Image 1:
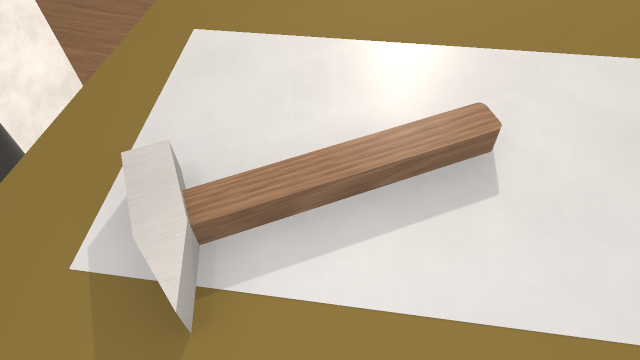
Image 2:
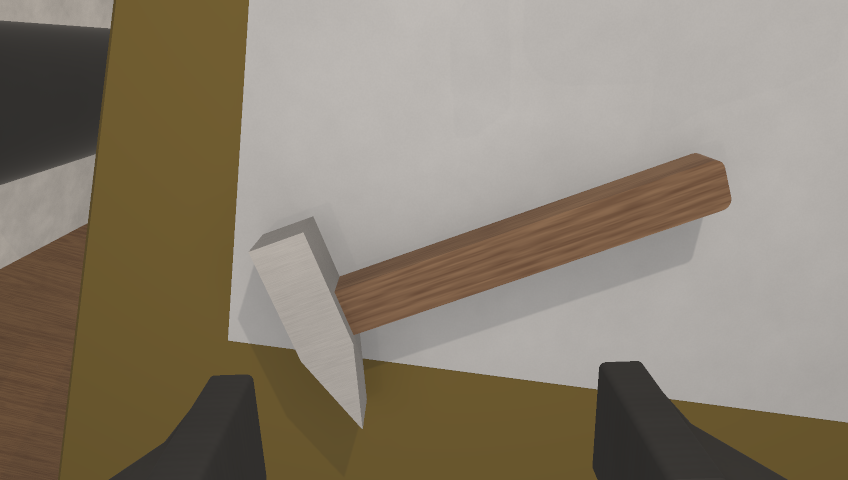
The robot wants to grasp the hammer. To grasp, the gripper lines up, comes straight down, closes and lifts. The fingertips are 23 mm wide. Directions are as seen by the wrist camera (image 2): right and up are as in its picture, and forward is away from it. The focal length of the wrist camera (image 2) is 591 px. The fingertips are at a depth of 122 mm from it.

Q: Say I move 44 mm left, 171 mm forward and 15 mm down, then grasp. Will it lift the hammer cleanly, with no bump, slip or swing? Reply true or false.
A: true
